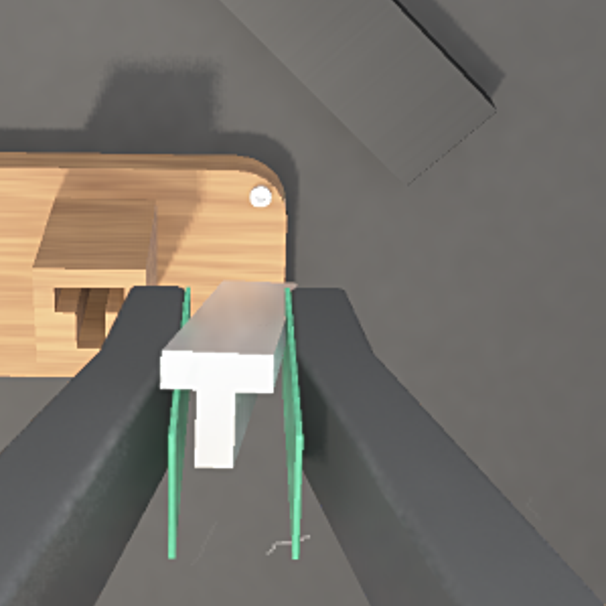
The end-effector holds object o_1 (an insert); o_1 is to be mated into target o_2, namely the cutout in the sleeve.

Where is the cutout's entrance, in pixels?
(90, 318)
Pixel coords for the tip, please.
(259, 319)
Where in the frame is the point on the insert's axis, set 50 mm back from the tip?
(228, 382)
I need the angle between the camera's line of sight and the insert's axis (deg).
9 deg
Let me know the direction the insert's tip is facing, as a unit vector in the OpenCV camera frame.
[0.07, 0.07, 1.00]
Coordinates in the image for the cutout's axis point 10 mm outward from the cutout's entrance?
(83, 349)
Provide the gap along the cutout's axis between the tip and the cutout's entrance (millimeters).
34.0 mm
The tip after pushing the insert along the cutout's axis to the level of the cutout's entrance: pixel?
(257, 215)
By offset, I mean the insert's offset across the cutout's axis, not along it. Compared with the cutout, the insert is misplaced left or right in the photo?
Right
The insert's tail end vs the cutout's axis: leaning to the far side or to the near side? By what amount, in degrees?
Near side, 24 deg
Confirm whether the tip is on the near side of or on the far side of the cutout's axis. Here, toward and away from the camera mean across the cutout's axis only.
Near side
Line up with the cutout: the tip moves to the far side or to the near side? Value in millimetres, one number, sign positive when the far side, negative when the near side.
+24.9
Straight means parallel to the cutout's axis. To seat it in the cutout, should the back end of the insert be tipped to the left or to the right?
right
